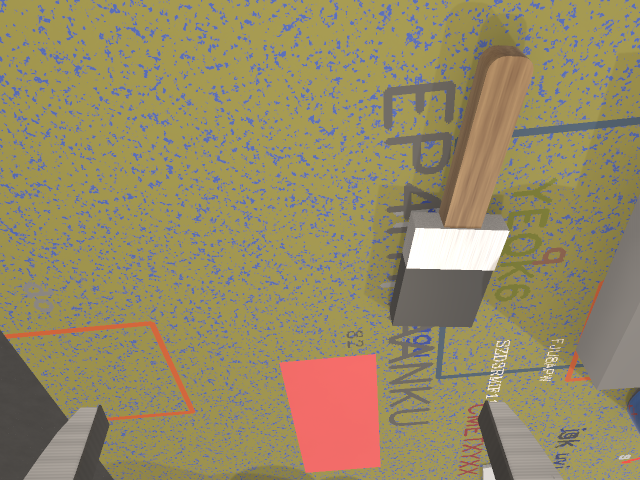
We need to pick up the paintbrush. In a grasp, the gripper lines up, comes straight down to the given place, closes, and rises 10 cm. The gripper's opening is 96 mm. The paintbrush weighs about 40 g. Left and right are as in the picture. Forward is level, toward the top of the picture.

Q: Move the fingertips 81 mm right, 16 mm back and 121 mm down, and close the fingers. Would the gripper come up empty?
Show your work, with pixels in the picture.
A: Open fingertips: (370, 192) and (573, 193)
Their height above the table: 7 mm
Way in: clear.
The fingers overlap it by 5 mm from their tips.
Width at the pads: 17 mm
Once gripped, the pads press on it head-on.
Weight: about 40 g
Center of mass: (455, 232), 24 mm horizontally from the middle of where it's gripped
The pads can hold that.
Answer: No.
